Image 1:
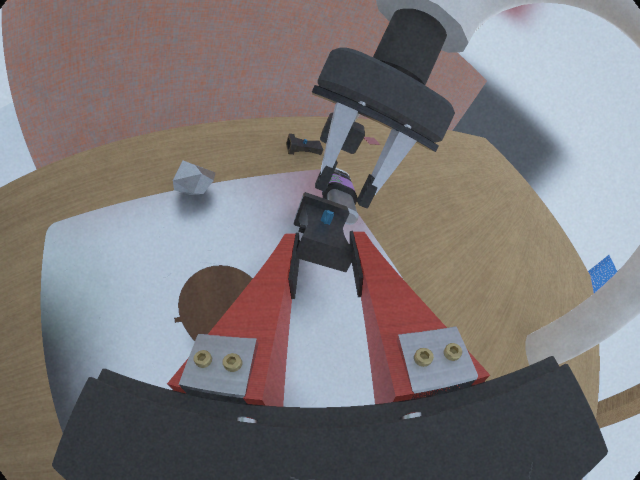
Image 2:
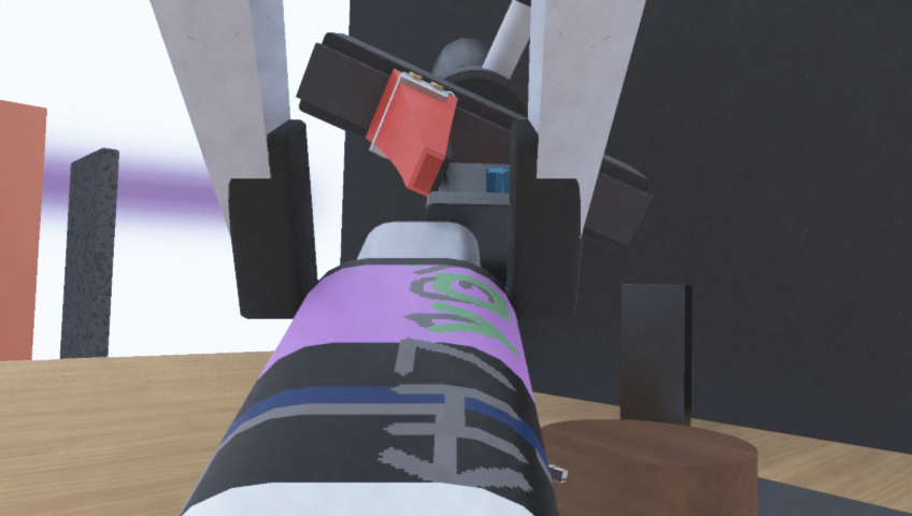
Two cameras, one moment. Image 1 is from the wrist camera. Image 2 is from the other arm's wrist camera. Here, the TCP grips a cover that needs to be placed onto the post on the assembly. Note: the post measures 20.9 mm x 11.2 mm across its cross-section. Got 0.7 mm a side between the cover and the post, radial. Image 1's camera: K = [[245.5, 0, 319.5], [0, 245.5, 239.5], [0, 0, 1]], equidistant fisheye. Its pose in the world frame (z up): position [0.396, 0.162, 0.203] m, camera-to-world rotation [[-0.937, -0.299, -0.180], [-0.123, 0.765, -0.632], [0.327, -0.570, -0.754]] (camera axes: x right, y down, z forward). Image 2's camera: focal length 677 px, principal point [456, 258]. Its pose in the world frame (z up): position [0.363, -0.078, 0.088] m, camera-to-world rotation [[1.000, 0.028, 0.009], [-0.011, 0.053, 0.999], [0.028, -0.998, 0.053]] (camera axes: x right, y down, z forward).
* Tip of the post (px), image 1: [343, 216]
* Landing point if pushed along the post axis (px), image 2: [504, 261]

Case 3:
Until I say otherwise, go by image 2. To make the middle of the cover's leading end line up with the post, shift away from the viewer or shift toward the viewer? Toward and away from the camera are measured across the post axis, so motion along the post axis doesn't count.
Toward

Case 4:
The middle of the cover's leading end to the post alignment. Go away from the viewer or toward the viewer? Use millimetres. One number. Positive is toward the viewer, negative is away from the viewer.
+3
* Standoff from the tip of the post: 3 mm
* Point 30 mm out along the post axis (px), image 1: [348, 239]
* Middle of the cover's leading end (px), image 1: [320, 213]

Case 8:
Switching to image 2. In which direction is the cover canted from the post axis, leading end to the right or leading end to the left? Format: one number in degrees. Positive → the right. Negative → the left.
0
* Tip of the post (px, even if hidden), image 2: [421, 248]
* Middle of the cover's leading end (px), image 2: [503, 256]
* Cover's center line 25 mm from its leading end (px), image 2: [495, 215]

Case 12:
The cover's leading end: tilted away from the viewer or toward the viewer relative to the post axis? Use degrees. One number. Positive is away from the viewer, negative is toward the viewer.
+4

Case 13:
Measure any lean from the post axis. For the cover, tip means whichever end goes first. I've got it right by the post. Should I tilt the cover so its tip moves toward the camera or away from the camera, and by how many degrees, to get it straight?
Tip toward the camera, 4°
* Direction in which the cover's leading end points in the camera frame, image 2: [0.01, 0.36, -0.93]

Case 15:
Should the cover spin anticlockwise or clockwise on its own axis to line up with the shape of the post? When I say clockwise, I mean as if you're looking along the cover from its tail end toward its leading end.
Clockwise
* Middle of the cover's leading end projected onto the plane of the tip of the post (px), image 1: [320, 211]
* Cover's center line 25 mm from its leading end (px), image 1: [322, 230]
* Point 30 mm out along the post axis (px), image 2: [428, 210]

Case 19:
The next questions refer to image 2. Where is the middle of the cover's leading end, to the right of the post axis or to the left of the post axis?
Right

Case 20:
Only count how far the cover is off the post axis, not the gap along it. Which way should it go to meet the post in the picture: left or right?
Left

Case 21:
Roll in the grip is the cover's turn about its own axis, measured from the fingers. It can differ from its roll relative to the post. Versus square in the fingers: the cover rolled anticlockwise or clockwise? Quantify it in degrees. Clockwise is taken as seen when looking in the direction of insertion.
Clockwise, 23°
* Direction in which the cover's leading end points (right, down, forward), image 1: [-0.03, -0.47, 0.88]
